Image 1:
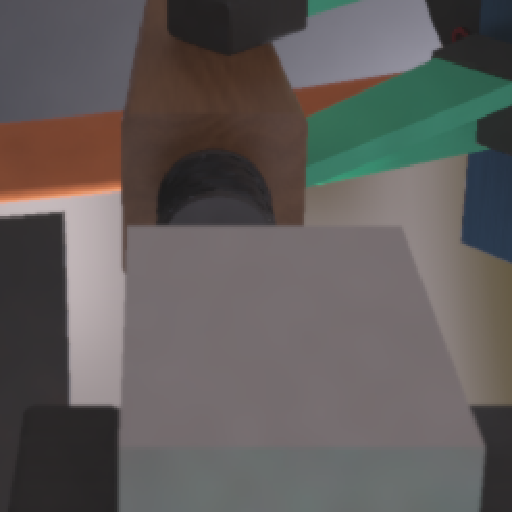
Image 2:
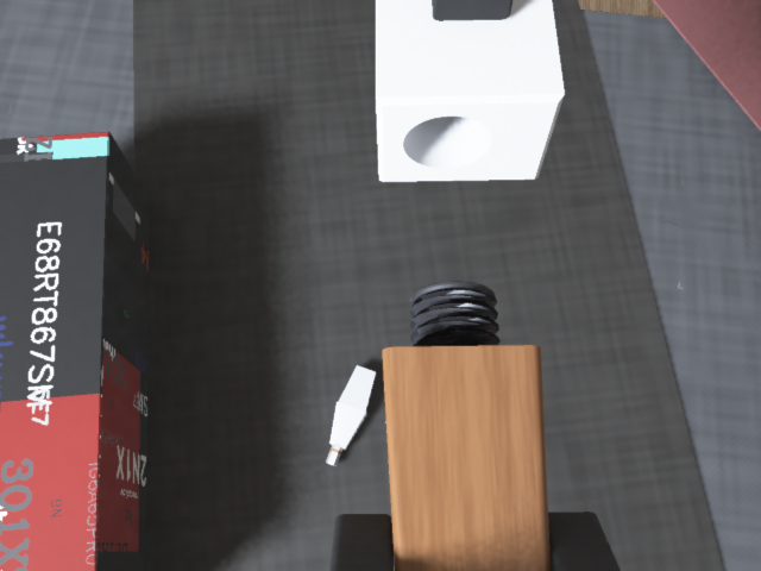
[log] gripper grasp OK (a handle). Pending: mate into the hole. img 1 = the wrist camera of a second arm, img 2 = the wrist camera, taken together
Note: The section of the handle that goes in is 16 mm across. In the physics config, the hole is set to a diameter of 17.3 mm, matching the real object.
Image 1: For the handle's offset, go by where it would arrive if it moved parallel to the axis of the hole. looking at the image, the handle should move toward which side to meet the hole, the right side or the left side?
the right side
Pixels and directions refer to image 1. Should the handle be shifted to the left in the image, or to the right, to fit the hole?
It should be shifted to the right.
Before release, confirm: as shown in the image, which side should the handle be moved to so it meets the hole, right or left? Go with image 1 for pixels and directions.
Right
